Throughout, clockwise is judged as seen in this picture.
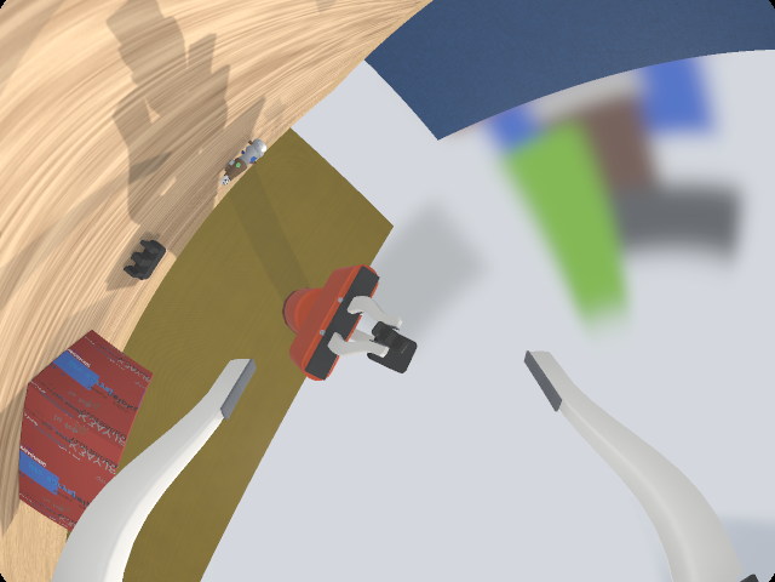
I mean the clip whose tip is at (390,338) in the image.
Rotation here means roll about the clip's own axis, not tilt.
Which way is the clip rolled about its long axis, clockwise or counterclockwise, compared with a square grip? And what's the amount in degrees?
Clockwise, 9.1°
